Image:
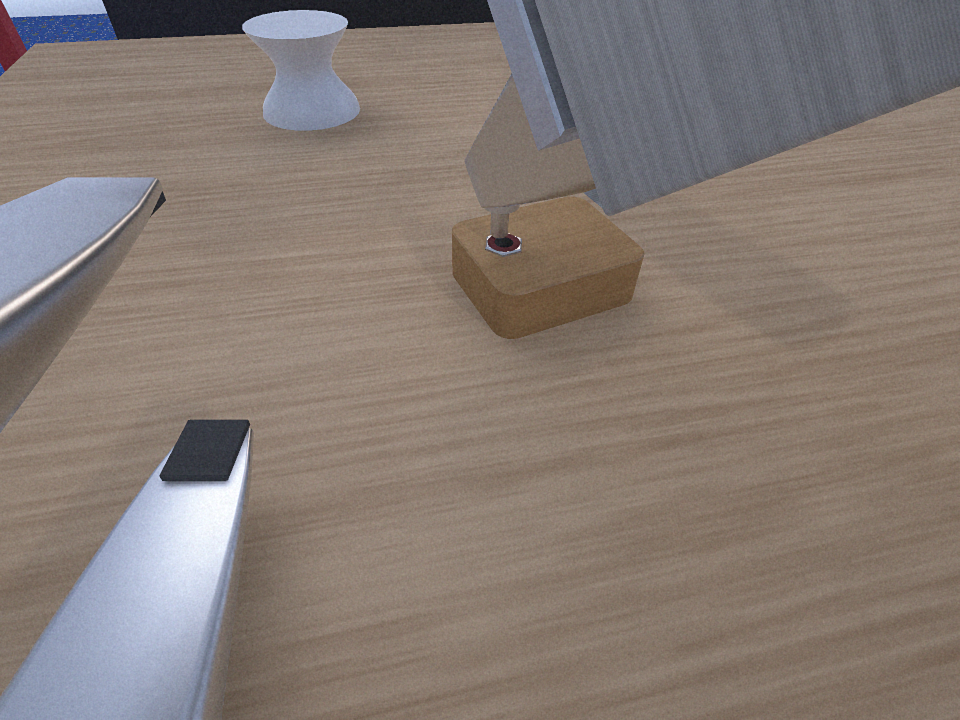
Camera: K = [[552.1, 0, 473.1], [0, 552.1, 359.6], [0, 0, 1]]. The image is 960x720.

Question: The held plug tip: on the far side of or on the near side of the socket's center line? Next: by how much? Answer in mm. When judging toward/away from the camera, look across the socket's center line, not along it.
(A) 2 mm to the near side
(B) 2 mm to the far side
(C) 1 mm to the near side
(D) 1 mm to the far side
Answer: B

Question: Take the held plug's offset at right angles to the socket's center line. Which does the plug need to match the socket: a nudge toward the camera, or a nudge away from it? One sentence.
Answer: It needs a nudge toward the camera.

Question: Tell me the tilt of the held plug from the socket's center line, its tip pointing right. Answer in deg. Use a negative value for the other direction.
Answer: 0

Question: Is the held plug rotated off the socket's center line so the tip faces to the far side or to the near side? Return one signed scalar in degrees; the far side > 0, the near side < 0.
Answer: +1

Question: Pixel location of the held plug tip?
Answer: (498, 235)

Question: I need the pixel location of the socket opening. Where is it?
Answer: (503, 242)

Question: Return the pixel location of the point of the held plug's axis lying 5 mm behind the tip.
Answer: (499, 221)

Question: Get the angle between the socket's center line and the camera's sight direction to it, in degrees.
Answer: 57°

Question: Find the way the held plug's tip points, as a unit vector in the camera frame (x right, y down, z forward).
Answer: [-0.02, 0.69, 0.72]

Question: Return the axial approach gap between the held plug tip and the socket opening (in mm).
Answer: 1 mm

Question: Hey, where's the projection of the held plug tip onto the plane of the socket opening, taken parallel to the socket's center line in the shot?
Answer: (498, 238)
